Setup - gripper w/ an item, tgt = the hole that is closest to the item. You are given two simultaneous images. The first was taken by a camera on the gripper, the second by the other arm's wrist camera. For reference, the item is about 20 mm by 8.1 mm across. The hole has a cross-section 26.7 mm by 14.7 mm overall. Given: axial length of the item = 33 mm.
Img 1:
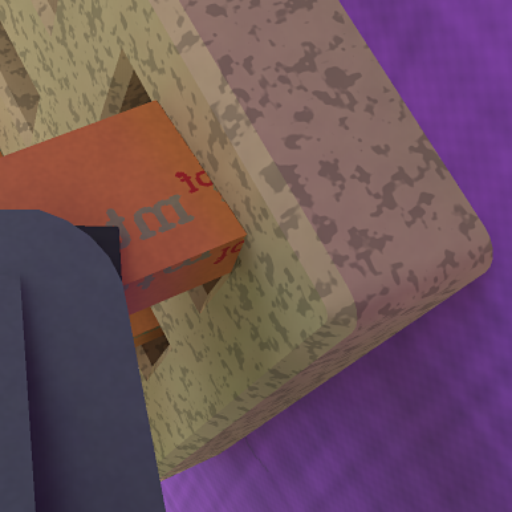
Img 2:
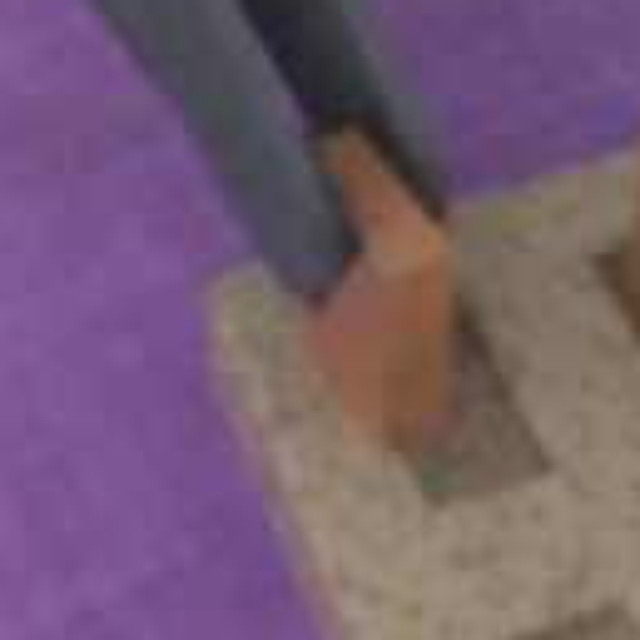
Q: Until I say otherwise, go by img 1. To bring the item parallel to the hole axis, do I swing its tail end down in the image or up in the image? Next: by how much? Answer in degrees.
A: 0 degrees

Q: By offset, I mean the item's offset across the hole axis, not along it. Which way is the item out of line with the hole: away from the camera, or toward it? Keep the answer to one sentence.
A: It is out of line toward the camera.

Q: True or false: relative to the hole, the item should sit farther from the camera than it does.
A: True

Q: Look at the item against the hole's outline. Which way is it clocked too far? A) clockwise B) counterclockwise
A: B

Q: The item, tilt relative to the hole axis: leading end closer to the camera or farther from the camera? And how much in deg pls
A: 0 degrees

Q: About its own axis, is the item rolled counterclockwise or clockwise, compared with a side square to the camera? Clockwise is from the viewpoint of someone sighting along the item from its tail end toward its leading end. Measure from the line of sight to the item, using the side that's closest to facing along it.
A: counterclockwise

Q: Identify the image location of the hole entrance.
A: (162, 186)

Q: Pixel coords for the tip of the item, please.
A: (194, 185)

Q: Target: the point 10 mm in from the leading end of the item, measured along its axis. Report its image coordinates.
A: (117, 215)

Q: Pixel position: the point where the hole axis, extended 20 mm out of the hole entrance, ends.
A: (16, 243)

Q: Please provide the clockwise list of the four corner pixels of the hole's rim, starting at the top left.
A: (125, 65), (230, 254), (197, 299), (104, 128)

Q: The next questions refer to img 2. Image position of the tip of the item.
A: (369, 383)

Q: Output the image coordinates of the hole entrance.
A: (449, 390)

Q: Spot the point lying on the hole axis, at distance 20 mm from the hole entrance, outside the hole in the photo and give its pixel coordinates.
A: (455, 283)

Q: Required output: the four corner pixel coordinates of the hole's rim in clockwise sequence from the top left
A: (349, 325), (460, 290), (554, 459), (436, 501)

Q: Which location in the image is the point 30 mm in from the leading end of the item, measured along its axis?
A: (370, 216)

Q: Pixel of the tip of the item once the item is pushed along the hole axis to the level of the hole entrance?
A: (369, 384)

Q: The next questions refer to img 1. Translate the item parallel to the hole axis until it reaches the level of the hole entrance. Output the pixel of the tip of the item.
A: (195, 184)
